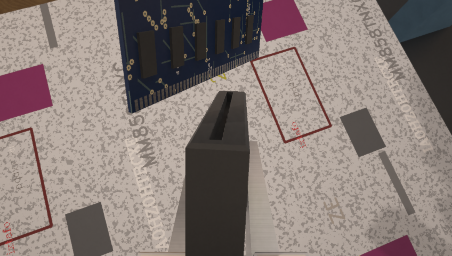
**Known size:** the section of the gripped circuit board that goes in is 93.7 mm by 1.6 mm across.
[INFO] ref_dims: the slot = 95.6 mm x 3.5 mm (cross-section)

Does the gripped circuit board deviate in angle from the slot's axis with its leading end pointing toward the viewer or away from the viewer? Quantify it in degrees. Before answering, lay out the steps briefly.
If it were straight, the gripped circuit board would be seen about 85° from end-on
It's seen about 73° from end-on
Its rear end leans 85 - 73 = 12° toward the viewer, so its leading end points away from the viewer
Answer: away, 12 degrees
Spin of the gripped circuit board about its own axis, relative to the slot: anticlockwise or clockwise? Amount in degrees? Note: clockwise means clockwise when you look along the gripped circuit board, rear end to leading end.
clockwise, 26 degrees
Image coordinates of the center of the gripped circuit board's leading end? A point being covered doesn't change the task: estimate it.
[212, 77]
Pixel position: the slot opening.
[225, 107]
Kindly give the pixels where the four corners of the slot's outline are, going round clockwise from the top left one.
[227, 92], [232, 92], [221, 139], [209, 138]
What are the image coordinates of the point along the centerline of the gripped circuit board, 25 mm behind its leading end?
[213, 15]
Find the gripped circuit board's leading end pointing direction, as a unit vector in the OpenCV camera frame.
[-0.04, 0.89, 0.45]
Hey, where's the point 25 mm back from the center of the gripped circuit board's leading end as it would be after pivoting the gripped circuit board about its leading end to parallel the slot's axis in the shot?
[214, 15]
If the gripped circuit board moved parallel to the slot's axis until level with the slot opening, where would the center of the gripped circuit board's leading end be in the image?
[212, 105]
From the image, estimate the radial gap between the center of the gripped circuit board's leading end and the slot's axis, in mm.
6.3 mm
